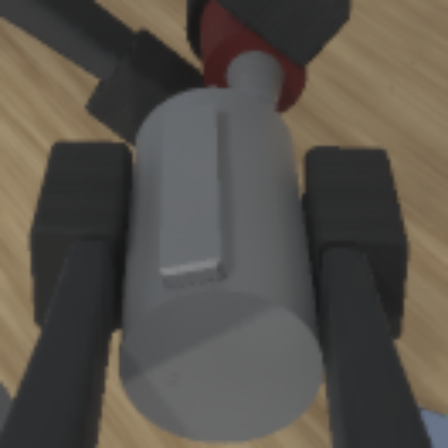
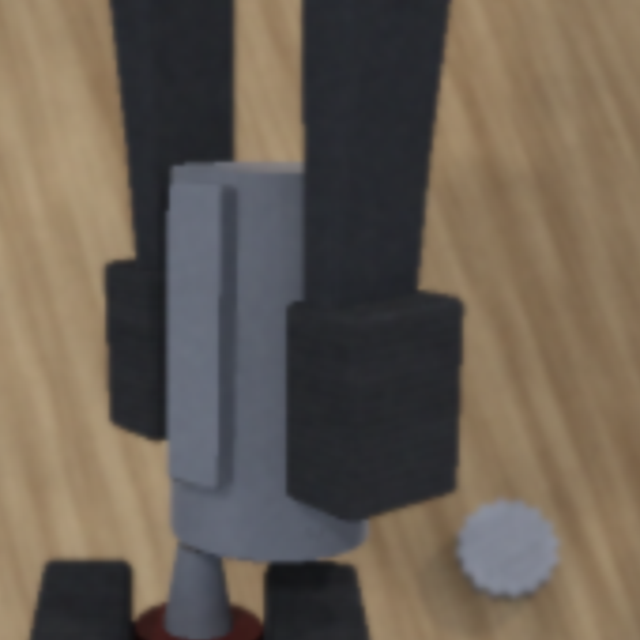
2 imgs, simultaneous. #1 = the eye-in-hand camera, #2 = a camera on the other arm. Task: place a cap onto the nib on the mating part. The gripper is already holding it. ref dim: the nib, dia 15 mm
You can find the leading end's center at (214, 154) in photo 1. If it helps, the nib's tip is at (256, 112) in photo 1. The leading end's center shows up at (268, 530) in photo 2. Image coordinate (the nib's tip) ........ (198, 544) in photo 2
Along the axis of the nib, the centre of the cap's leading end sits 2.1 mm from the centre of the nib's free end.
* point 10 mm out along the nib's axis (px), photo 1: (258, 156)
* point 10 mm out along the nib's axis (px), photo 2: (198, 452)
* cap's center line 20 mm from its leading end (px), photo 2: (272, 337)
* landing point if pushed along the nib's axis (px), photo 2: (268, 549)
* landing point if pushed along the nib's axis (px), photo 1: (214, 145)
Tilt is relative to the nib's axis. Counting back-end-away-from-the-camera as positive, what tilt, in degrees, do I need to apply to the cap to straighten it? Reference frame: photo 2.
-2.1 degrees
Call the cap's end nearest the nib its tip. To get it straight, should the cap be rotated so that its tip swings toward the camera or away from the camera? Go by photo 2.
Away from the camera
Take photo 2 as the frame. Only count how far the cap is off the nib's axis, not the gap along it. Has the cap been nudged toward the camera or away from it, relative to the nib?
Toward it
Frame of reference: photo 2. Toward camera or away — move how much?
1.0 mm away from the camera.
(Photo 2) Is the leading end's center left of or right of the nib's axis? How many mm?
7.1 mm right
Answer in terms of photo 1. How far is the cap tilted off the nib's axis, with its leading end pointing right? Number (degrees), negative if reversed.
-1.4
